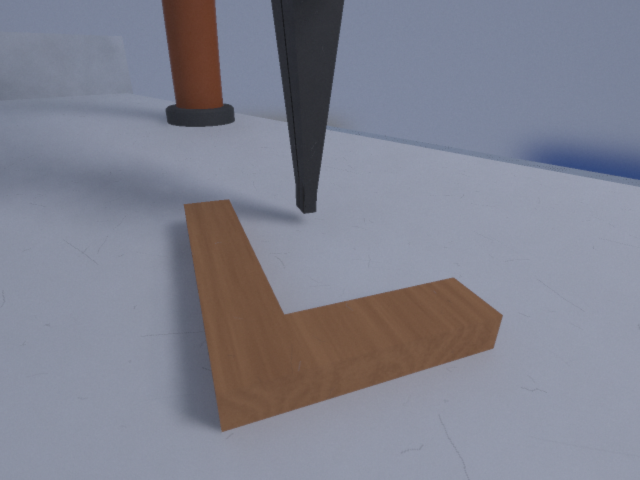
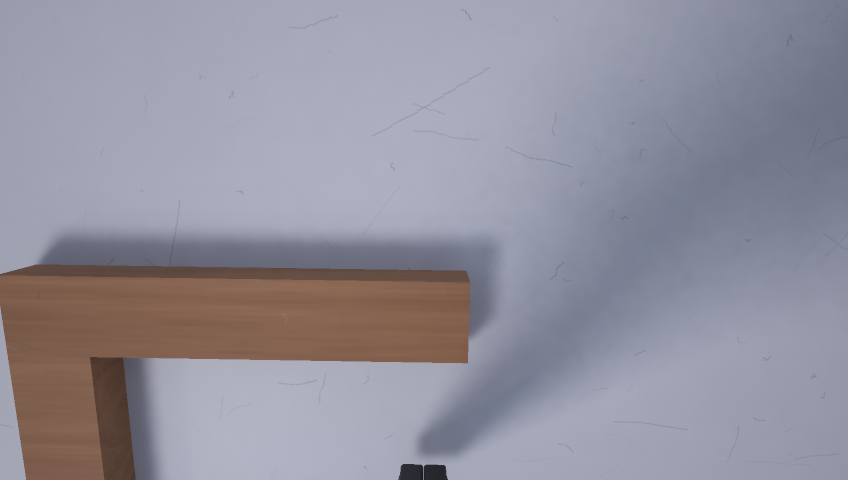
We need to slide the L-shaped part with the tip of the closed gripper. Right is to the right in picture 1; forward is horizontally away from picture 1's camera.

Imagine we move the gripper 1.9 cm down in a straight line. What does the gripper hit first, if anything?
The table
